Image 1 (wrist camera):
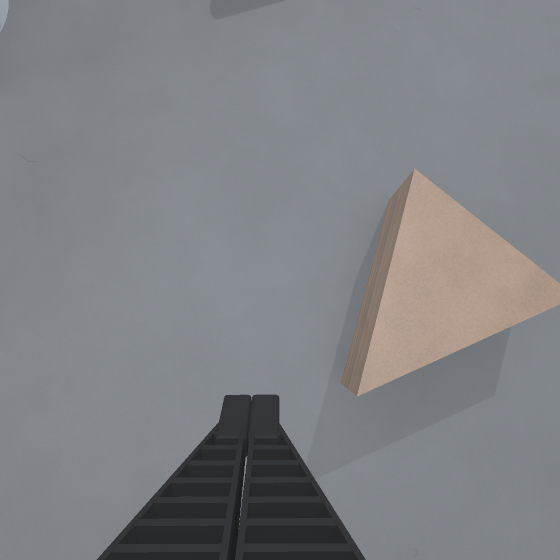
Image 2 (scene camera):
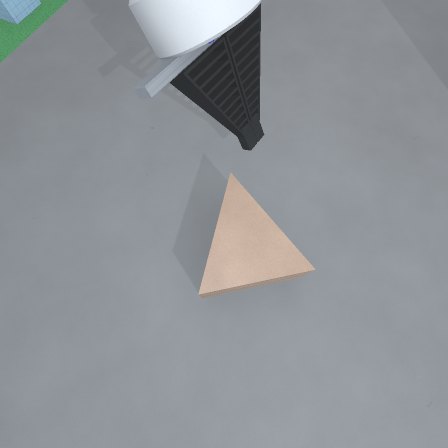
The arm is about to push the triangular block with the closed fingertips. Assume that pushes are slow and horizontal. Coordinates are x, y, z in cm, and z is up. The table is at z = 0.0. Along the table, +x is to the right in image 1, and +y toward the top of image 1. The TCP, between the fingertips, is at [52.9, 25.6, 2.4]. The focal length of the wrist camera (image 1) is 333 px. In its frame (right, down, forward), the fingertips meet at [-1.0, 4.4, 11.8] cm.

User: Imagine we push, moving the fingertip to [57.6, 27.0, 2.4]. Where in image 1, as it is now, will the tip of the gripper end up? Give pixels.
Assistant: [382, 365]

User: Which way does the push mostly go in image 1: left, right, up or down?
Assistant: right

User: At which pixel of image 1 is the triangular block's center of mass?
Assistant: [430, 288]

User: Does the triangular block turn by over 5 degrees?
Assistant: Yes.
